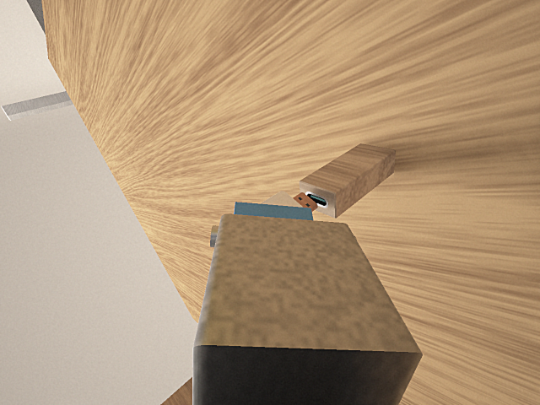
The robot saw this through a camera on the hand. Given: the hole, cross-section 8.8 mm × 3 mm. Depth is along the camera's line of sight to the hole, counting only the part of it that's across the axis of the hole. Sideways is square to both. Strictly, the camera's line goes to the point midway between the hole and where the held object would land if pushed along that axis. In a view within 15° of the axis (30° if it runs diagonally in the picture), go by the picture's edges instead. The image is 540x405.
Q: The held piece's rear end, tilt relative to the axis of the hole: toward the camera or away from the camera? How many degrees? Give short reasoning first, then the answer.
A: If it were straight, the held piece would be seen about 52° from end-on
It's seen about 52° from end-on
Its rear end leans 52 - 52 = 0°
Answer: 0 degrees

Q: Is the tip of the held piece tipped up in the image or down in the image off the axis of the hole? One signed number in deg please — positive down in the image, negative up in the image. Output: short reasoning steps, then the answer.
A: Tip at (309, 199)
10 mm back along its center line: (289, 213)
If it were straight, that would be at (289, 213)
The difference has a component of 0.0 px down in the image
At about 2.99 px/mm, that's 0.0 / 2.99 = 0.0 mm
Its rear end leans asin(0.0 / 10) = 0° that way
Answer: 0

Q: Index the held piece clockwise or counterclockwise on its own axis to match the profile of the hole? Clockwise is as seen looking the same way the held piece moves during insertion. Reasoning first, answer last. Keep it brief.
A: Across its tip, its midline runs from (301, 193) to (318, 207)
Matched to the hole, that would run from (300, 196) to (318, 203)
So it's rolled about 24° clockwise
Answer: Counterclockwise

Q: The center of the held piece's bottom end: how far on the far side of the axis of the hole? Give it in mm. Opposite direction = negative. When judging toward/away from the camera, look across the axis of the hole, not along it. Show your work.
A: Tip at (309, 199), hole at (316, 199)
Gap along the axis ≈ 2.3 mm
Pushed straight in, it lands at (313, 197)
Its miss has a component of 0.9 px away from the camera
Scale that way ≈ 1.78 px/mm
Offset = 0.9 / 1.78 = 0.5 mm
Answer: +0.5

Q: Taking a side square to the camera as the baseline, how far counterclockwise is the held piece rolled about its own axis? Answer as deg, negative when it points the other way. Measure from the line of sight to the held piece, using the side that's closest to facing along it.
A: +24

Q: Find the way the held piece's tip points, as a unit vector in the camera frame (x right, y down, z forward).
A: [0.73, -0.45, 0.52]

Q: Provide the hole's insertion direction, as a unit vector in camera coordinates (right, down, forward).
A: [0.73, -0.45, 0.52]
